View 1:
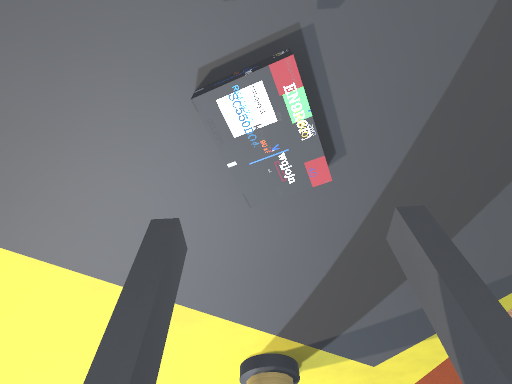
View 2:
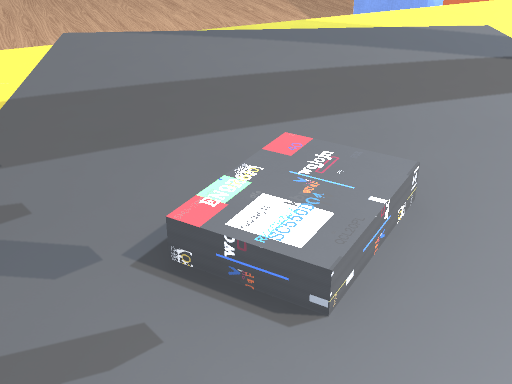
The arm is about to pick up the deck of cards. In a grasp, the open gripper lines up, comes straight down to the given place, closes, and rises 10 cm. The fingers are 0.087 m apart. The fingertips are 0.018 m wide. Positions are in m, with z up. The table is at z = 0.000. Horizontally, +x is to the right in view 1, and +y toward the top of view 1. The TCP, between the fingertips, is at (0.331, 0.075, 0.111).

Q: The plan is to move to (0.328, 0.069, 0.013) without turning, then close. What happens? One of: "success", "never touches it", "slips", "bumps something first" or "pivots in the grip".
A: success

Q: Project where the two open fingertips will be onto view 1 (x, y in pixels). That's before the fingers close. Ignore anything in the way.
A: (207, 141) and (329, 135)

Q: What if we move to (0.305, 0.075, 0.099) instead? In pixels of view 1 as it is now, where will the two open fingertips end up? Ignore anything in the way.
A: (132, 214) and (323, 204)

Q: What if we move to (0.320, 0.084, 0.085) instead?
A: (169, 181) and (352, 171)
